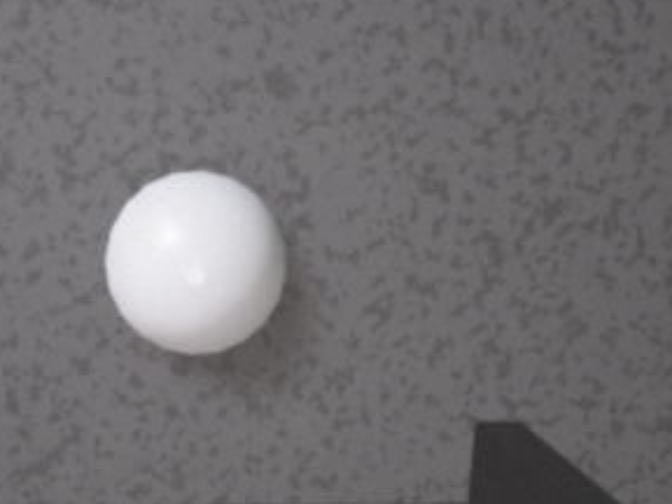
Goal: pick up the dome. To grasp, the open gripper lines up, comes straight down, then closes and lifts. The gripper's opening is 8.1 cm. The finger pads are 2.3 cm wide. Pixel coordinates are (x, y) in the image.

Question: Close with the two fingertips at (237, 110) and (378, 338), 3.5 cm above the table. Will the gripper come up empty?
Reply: Yes
